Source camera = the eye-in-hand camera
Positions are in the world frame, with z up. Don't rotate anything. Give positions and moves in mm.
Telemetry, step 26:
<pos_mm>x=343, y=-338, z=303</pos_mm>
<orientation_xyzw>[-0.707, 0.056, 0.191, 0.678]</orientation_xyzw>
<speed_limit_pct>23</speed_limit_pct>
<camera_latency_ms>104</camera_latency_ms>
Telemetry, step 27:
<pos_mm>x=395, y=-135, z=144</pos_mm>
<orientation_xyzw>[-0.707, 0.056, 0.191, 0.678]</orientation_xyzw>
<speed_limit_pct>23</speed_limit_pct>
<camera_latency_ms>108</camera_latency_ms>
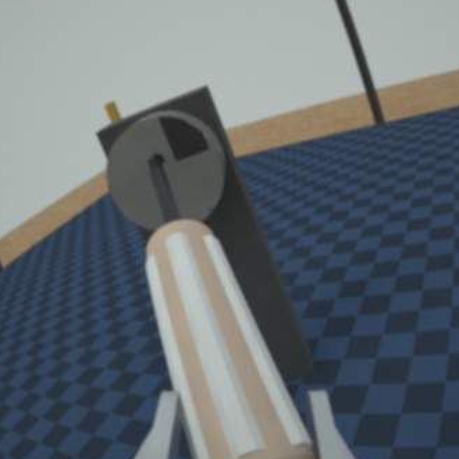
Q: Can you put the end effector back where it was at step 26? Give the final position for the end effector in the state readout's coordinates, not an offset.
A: x=343, y=-338, z=303
